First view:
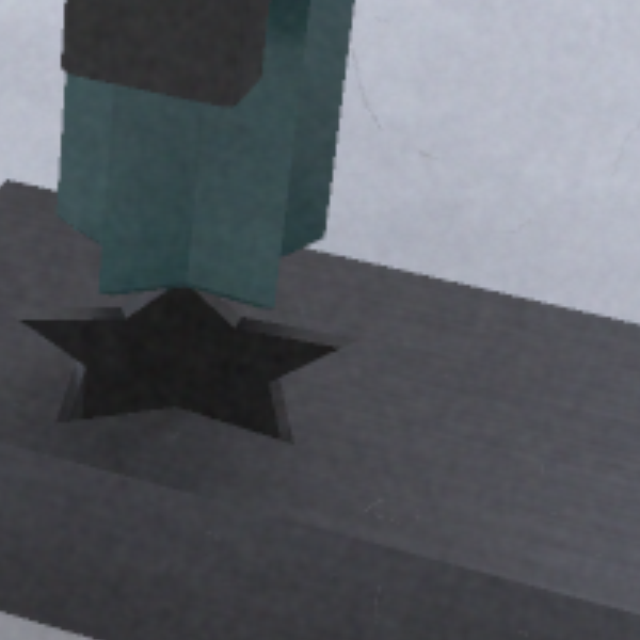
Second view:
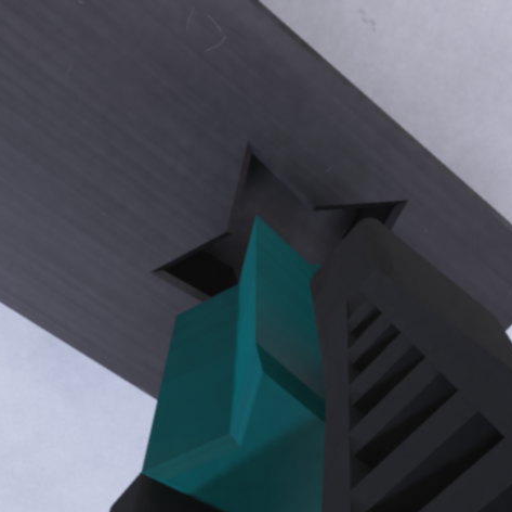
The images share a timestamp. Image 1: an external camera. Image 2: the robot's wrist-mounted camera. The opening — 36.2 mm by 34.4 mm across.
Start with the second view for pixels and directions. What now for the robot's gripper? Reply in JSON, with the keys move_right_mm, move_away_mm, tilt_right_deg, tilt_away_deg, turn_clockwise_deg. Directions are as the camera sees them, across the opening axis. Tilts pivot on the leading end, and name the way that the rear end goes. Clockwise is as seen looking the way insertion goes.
{"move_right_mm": 0.6, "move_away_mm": -1.1, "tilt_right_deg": 0, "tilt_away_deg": 0, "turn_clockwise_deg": 0}
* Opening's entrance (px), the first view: (178, 352)
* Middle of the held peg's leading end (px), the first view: (187, 255)
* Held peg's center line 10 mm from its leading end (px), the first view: (196, 172)
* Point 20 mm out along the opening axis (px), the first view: (194, 189)
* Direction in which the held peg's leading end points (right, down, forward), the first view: [-0.04, 0.87, 0.48]
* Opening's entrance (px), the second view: (287, 276)
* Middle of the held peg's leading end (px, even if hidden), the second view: (286, 315)
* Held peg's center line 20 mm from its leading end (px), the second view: (292, 389)
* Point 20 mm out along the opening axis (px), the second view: (292, 335)
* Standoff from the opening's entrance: 11 mm
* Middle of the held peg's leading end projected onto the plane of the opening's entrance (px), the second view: (284, 283)
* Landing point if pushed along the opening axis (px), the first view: (179, 347)
